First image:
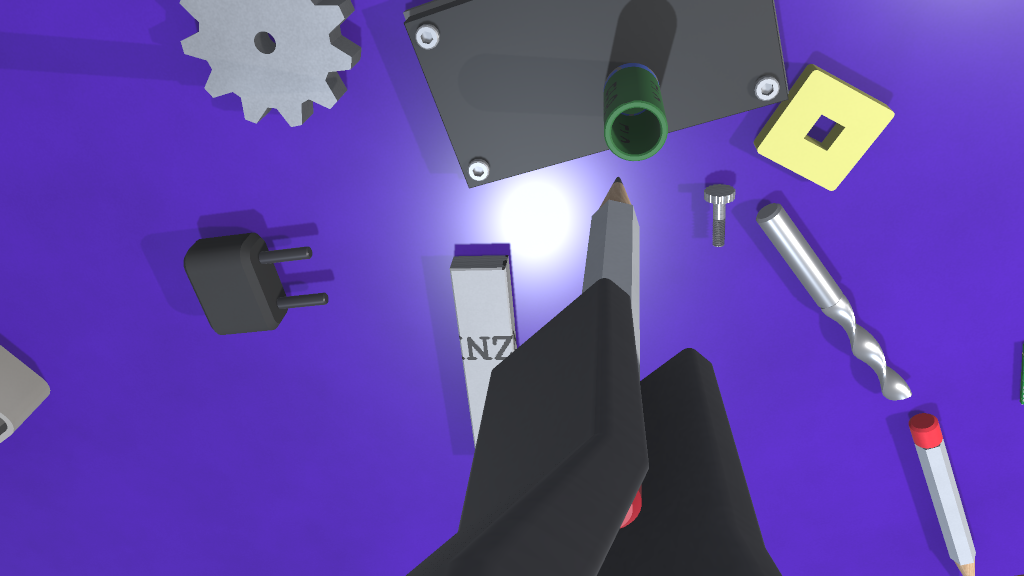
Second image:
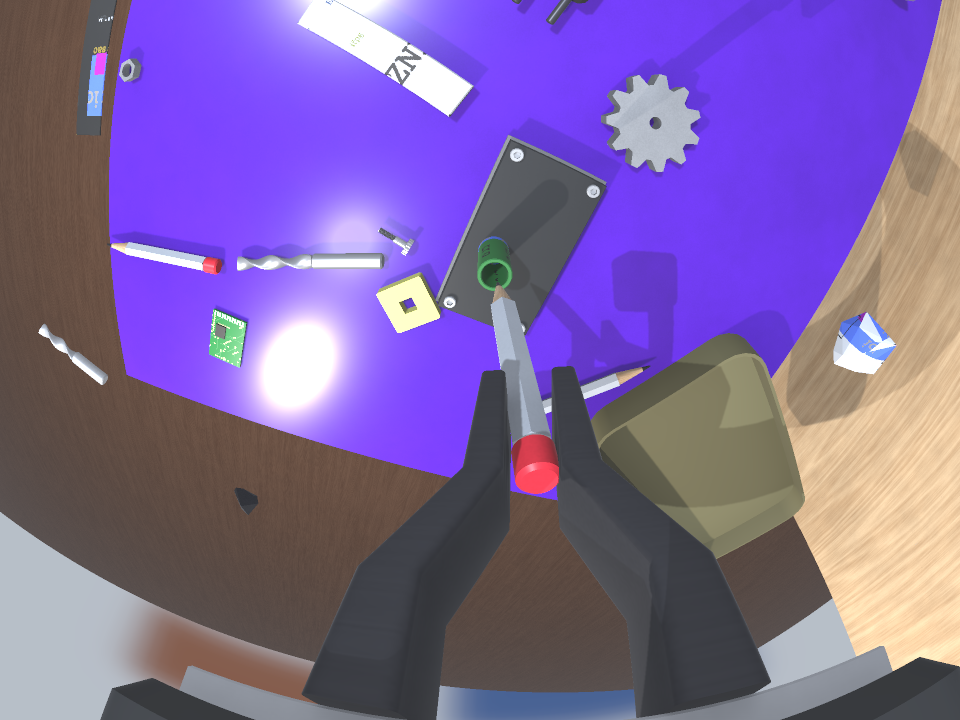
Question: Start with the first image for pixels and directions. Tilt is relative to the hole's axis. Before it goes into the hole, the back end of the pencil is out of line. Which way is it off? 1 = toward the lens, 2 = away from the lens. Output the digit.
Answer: 1

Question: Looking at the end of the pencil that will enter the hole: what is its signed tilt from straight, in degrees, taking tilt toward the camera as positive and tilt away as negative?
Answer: -3°

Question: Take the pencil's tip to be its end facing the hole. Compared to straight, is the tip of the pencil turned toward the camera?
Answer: No

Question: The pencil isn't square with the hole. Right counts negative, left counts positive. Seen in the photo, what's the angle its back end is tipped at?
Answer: 2°

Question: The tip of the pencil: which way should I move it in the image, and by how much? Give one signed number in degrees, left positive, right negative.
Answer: 2°

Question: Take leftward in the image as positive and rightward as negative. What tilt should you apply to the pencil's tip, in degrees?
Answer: 2°

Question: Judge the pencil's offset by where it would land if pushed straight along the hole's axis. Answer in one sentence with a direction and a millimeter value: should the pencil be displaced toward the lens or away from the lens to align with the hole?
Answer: It should be displaced 3 mm toward the lens.

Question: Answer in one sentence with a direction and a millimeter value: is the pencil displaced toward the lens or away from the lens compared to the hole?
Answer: It is displaced 3 mm away from the lens.

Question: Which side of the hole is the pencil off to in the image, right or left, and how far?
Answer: Left, 5 mm

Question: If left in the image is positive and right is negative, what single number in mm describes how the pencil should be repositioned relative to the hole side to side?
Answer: -5 mm

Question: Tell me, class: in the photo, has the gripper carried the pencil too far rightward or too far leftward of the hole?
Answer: It has carried it too far leftward.
